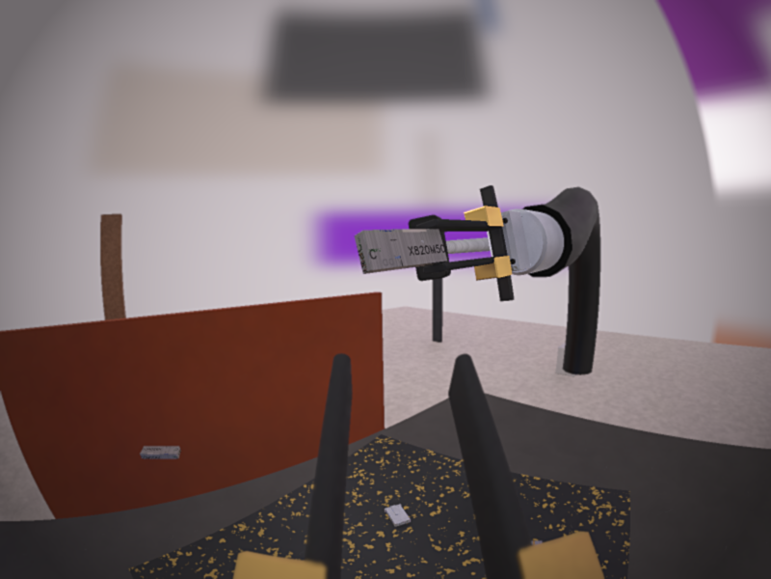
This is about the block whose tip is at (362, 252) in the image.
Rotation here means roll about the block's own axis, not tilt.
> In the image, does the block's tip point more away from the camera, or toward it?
toward
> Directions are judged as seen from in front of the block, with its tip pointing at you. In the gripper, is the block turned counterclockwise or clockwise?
counterclockwise
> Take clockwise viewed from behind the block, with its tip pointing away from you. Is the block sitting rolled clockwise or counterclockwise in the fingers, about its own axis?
clockwise
